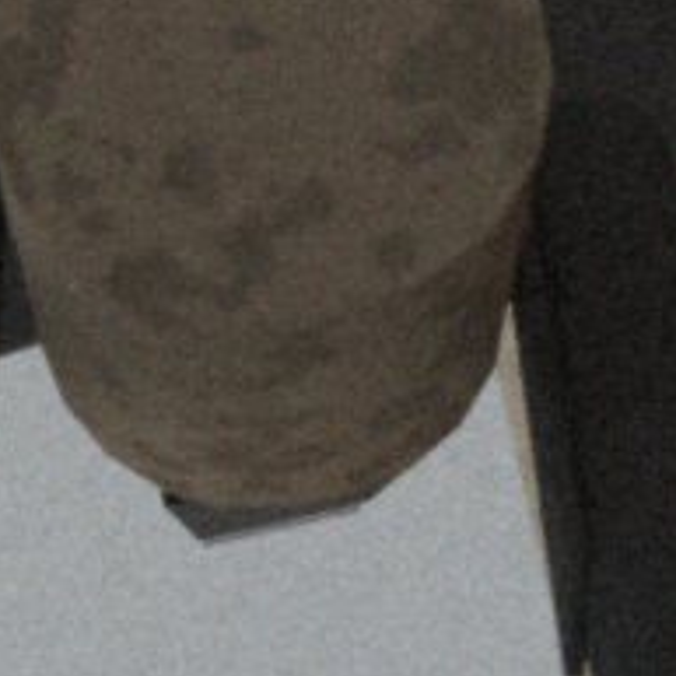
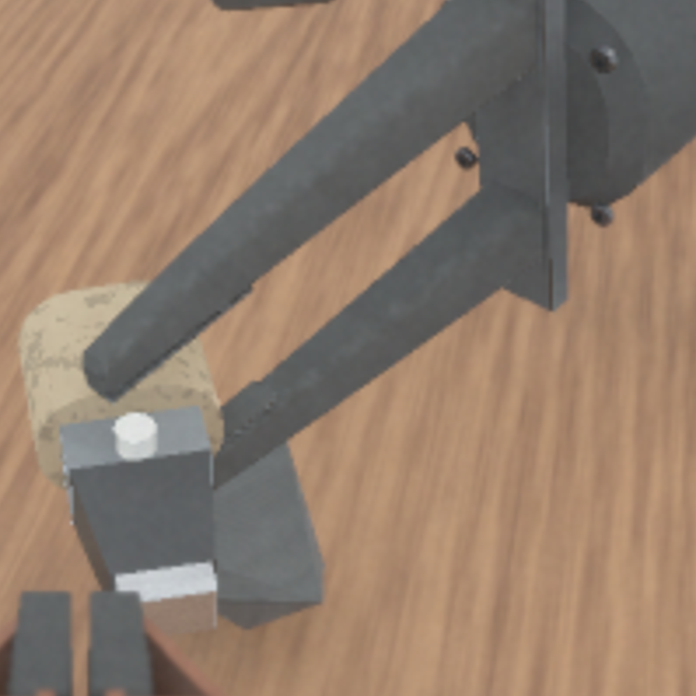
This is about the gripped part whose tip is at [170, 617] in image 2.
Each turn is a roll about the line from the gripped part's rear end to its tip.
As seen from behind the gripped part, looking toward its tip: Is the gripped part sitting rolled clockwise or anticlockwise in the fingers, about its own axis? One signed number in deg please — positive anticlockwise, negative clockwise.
12
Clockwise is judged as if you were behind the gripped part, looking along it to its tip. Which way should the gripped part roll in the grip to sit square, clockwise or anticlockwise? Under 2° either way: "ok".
clockwise
